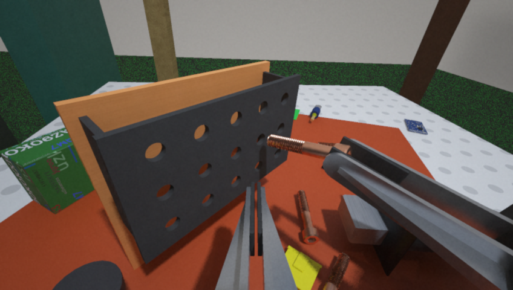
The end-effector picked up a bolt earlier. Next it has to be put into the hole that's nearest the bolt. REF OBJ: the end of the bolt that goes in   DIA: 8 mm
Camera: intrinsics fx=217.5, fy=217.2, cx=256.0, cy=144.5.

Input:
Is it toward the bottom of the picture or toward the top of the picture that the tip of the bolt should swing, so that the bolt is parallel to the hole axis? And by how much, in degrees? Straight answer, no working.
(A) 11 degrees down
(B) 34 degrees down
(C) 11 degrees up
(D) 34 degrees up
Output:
C

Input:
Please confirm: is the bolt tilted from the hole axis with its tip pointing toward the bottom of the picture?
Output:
Yes

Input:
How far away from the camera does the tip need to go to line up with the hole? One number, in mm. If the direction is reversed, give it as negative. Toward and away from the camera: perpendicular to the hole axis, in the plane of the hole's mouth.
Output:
-1

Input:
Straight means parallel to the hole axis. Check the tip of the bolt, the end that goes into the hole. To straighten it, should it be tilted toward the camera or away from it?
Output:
Toward the camera
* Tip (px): (270,140)
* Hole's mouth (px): (260,139)
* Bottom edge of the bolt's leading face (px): (268,146)
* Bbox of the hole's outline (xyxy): [256, 133, 264, 145]
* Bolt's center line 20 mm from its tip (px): (297,146)
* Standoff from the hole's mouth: 6 mm
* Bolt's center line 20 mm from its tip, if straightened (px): (296,153)
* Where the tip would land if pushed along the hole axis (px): (262,136)
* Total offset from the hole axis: 2 mm
